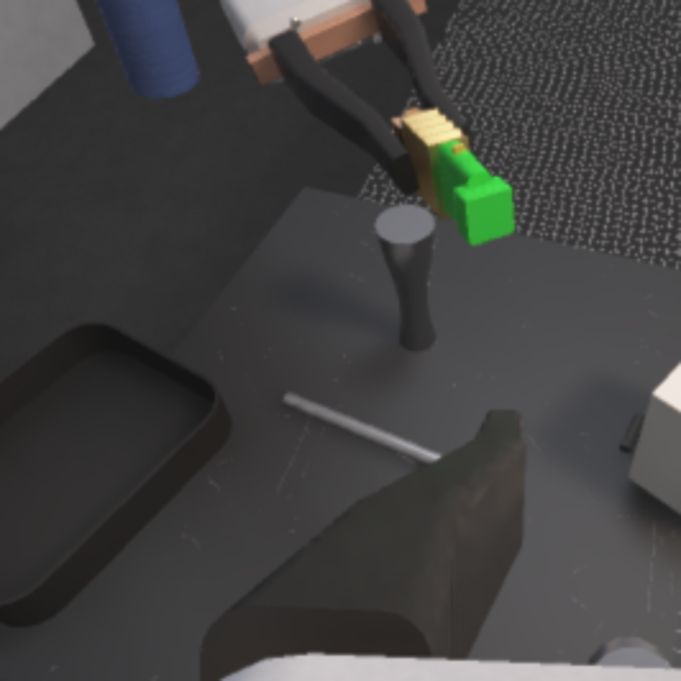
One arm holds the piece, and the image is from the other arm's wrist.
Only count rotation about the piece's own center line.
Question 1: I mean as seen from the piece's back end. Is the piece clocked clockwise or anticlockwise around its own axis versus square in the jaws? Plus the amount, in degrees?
Anticlockwise, 11 degrees
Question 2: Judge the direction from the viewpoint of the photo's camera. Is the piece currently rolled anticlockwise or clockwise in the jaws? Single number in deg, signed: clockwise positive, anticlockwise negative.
11
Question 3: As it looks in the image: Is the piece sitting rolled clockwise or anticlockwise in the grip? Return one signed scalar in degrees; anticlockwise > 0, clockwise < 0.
-11
